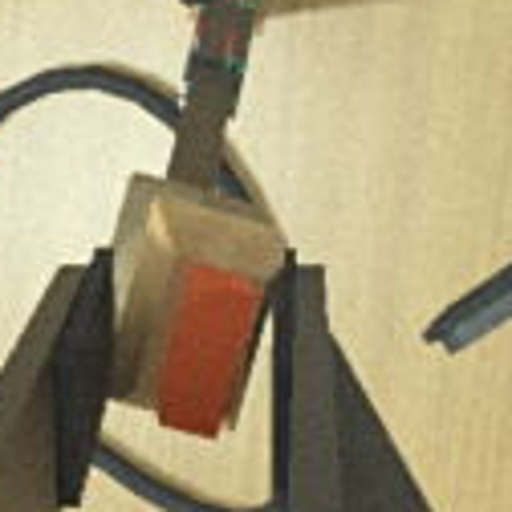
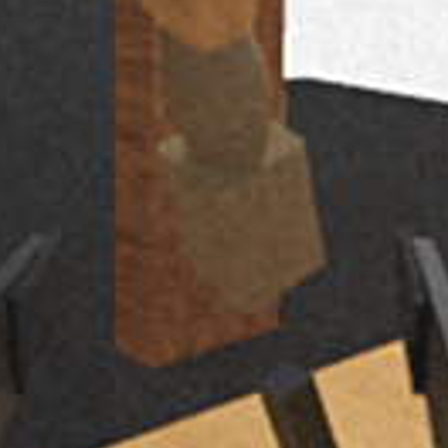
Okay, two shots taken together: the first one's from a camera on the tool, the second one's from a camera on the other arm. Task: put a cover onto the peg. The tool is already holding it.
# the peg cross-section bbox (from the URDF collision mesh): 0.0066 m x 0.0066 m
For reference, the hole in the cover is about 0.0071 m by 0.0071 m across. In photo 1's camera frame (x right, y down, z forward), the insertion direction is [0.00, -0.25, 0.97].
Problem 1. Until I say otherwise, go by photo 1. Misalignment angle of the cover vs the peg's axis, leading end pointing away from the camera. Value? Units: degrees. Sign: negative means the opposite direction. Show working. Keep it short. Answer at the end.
If it were straight, the cover would be seen about 20° from end-on
It's seen about 5° from end-on
Its back end leans 20 - 5 = 15° toward the camera, so its leading end points away from the camera
Answer: 15

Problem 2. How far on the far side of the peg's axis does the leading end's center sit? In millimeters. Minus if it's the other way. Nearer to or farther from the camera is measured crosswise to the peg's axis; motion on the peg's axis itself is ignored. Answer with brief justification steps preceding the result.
Photo 1: leading end at (176, 249), peg at (182, 218)
Photo 2: leading end at (256, 264), peg at (284, 379)
Let g be the gap along the axis, d the offset away from photo 1's camera, and s the offset to the right in photo 1
s ≈ 0.1 mm
In photo 1 it looks 3.5 mm out along the axis: 0.33 g + 0.95 d = 3.5
In photo 2 it looks 16.4 mm out along the axis: 0.81 g + 0.52 d - 0.26 s = 16.4
Solving: g = 23.1 mm, d = -4.3 mm
Answer: -4.3

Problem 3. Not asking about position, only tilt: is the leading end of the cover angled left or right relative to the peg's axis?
left

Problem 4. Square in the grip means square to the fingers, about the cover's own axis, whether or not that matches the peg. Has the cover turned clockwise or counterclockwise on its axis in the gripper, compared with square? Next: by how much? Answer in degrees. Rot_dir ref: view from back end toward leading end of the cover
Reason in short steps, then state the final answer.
Across its leading end, its midline runs from (112, 231) to (238, 267)
Square in the fingers, that would run from (110, 249) to (241, 249)
So it's rolled about 16° clockwise
Answer: clockwise, 16°
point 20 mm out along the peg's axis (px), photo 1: (169, 275)
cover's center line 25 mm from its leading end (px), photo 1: (182, 272)
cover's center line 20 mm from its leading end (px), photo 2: (232, 157)
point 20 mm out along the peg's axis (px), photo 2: (245, 272)
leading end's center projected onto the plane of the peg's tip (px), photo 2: (300, 388)
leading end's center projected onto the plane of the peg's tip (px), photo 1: (189, 186)

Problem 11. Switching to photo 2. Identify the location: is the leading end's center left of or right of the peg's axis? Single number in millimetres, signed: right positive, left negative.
1.8

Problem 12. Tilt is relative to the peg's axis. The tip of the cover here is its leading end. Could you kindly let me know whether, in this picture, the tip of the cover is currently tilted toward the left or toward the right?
The tip is tilted toward the left.

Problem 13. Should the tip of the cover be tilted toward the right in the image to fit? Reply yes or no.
yes
